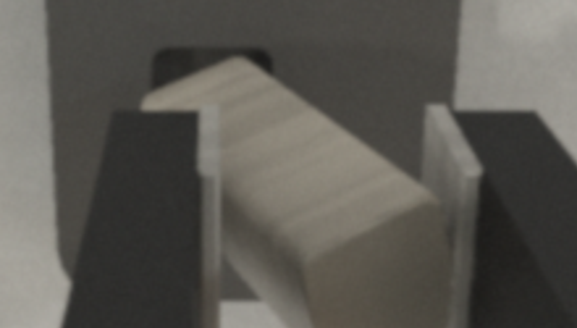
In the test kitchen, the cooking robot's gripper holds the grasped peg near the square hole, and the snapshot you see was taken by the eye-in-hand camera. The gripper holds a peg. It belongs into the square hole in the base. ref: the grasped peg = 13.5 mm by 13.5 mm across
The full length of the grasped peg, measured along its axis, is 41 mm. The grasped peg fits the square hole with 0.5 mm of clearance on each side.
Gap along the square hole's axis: 7.3 mm
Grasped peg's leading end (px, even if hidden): [208, 126]
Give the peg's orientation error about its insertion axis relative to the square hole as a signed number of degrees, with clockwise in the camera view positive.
-17°
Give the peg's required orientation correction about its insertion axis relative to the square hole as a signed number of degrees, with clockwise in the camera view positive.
17°
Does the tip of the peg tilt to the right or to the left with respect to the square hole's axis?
Left
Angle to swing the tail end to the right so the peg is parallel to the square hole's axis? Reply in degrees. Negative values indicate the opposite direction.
-21
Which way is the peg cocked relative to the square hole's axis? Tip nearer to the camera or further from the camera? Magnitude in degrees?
Further, 1 degree
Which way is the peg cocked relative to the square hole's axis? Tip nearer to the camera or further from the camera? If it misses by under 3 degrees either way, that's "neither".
neither
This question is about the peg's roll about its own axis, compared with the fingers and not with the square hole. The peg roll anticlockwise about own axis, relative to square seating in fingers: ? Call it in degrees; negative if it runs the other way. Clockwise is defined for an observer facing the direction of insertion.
17
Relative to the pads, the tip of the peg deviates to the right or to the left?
Left
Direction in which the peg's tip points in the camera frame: [-0.36, -0.28, 0.89]
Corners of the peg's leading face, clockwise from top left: [141, 99], [242, 56], [270, 151], [173, 195]
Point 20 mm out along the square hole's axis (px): [211, 171]
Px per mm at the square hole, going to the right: 8.3
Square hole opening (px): [212, 105]
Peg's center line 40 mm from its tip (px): [381, 287]
